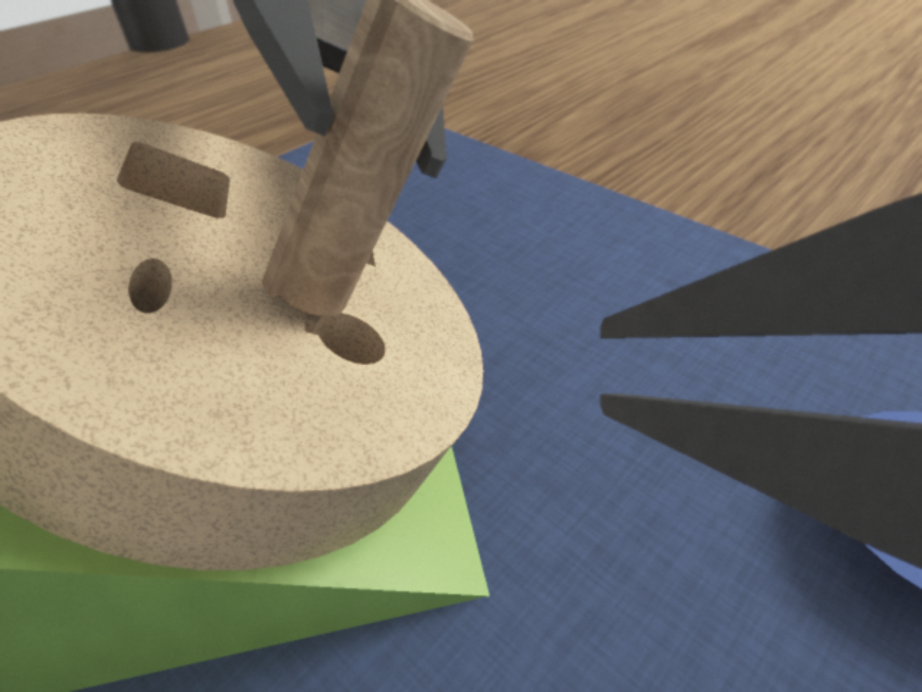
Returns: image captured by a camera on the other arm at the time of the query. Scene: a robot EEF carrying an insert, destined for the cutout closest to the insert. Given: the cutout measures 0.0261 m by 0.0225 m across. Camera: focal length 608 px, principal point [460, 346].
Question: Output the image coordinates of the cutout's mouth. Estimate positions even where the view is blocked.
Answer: [351, 337]
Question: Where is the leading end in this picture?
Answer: [310, 294]
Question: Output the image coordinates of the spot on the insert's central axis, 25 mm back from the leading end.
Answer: [339, 226]
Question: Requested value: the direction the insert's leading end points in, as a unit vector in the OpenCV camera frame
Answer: [-0.46, 0.72, 0.51]
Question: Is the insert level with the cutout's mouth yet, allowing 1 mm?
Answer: no
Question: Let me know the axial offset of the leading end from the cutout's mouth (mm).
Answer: 4
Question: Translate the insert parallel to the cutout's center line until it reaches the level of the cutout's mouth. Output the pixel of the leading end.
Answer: [305, 304]
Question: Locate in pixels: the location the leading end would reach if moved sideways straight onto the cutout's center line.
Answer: [357, 328]
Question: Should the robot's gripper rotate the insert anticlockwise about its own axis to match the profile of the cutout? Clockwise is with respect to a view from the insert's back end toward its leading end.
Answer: no
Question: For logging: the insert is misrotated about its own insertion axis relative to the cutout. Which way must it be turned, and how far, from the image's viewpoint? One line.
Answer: clockwise 17.7 degrees
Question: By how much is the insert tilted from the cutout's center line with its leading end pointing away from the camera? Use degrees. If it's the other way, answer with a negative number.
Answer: -0.6
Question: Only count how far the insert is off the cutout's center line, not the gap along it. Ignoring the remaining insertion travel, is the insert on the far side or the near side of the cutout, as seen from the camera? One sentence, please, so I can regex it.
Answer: It is on the far side.
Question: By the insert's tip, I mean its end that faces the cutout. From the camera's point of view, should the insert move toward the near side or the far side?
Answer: Toward the near side.
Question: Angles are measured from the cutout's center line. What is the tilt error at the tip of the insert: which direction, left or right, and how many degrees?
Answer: Right, 1.9°
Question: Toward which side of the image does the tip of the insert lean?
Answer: Right
